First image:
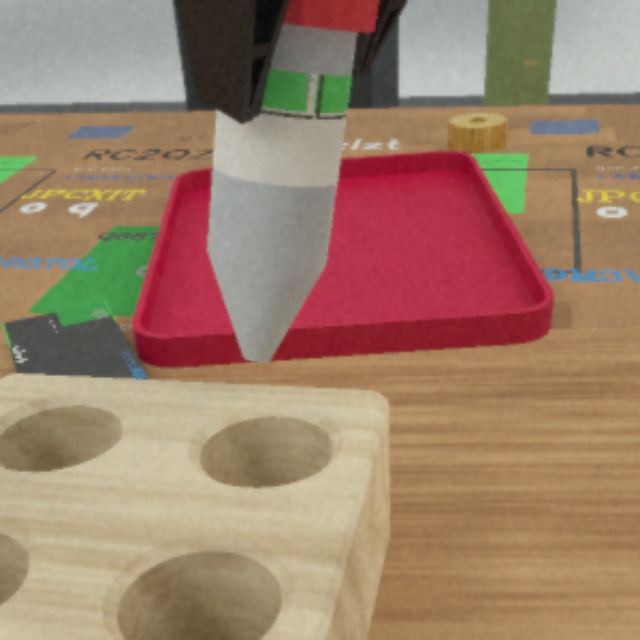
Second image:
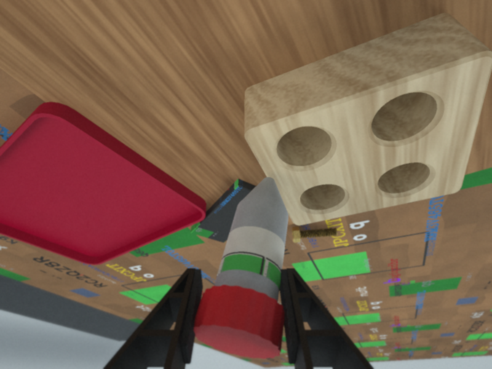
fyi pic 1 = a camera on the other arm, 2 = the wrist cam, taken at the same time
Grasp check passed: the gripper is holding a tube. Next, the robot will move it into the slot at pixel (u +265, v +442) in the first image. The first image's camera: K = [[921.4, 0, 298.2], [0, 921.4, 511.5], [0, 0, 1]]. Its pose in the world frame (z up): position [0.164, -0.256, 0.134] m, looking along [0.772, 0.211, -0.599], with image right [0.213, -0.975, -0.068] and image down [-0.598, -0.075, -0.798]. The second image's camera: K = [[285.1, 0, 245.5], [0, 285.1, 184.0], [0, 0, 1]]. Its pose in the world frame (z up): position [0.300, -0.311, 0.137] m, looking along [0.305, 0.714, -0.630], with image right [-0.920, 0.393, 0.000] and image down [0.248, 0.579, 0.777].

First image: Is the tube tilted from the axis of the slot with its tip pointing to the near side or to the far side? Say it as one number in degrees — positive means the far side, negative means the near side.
-6
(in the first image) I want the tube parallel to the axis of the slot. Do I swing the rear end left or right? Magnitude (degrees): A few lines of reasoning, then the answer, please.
Tip at (257, 356)
50 mm back along its center line: (282, 102)
If it were straight, that would be at (230, 107)
The difference has a component of 53.0 px right
At about 5.48 px/mm, that's 53.0 / 5.48 = 9.7 mm
Its rear end leans asin(9.7 / 50) = 11° that way, so its tip points left
Answer: 11 degrees left
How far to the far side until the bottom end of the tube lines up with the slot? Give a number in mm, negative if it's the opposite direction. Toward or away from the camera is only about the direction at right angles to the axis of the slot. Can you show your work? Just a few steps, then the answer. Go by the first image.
The first image: tip at (257, 356), slot at (265, 442)
The second image: tip at (269, 181), slot at (304, 150)
Let g be the gap along the axis, d the offset away from the first image's camera, and s the offset to the right in the first image
s ≈ 0.1 mm
In the first image it looks 18.3 mm out along the axis: 0.84 g + 0.54 d = 18.3
In the second image it looks -20.0 mm across the axis (right is positive): -0.91 d - 0.41 s = -20.0
Solving: g = 7.7 mm, d = 21.9 mm
Answer: -21.9
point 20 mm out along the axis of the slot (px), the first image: (255, 352)
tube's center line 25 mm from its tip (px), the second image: (260, 220)
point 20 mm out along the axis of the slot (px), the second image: (310, 182)
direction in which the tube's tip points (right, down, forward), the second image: [0.20, -0.71, 0.68]
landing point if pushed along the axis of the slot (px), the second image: (268, 169)
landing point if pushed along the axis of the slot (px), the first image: (260, 389)
